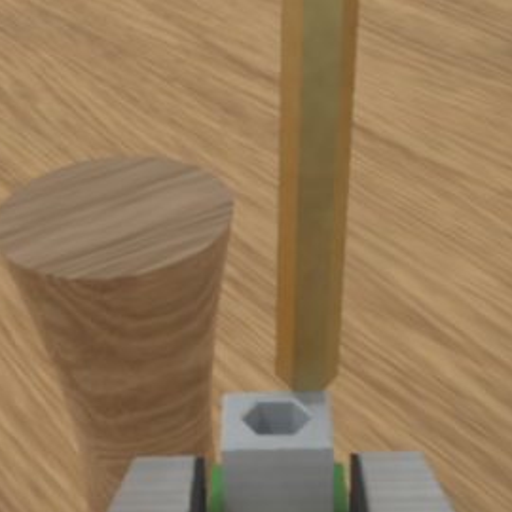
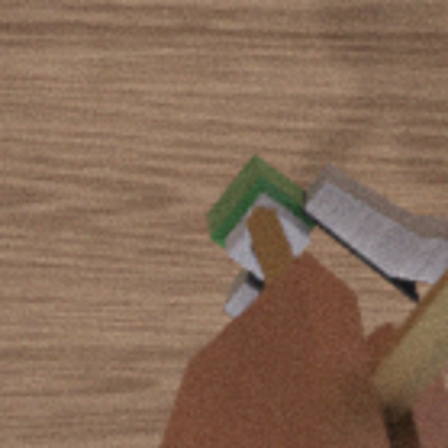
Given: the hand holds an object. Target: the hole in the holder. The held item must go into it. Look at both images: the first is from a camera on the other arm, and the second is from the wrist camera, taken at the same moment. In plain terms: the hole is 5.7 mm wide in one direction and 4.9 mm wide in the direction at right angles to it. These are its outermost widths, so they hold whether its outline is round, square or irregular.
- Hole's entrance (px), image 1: (276, 416)
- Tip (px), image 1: (306, 378)
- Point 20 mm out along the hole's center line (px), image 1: (271, 180)
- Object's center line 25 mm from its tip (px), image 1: (317, 73)
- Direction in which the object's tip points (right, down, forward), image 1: [0.01, 0.81, 0.59]
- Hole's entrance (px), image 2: (269, 247)
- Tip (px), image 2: (263, 222)
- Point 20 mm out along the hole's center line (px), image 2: (280, 294)
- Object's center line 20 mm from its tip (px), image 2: (278, 264)
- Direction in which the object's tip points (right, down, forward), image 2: [-0.15, -0.32, 0.94]
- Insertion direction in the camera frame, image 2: [-0.12, -0.33, 0.93]
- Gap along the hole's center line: 1.5 mm
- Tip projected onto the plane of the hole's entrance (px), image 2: (262, 219)
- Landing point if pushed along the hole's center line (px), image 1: (306, 393)

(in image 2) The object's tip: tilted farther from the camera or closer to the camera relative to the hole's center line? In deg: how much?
Farther, 1°

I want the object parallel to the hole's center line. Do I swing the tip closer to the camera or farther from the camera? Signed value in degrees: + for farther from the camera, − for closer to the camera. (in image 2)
-1

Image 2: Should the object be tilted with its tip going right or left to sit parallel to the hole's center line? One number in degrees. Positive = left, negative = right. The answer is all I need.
-2

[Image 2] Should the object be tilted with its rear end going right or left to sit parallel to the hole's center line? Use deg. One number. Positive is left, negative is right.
2

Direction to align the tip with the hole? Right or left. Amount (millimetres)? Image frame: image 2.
0.0 mm

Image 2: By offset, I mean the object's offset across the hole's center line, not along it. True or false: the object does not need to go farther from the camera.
False

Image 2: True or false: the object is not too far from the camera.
True
